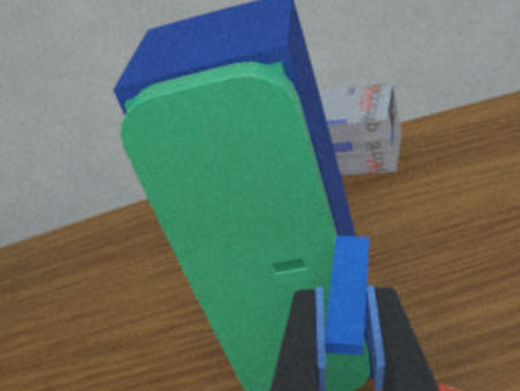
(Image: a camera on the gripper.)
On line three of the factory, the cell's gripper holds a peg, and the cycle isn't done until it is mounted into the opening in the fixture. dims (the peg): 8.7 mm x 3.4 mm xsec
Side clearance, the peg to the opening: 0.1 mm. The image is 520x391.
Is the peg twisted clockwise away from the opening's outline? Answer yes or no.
Yes
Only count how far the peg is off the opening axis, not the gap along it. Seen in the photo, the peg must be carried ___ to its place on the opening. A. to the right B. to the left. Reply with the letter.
B
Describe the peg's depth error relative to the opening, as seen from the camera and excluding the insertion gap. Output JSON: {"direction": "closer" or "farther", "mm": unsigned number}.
{"direction": "closer", "mm": 17.3}
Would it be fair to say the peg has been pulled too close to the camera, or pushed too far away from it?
pulled
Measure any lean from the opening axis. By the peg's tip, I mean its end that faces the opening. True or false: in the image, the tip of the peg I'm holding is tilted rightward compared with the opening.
True
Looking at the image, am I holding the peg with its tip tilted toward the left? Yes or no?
No
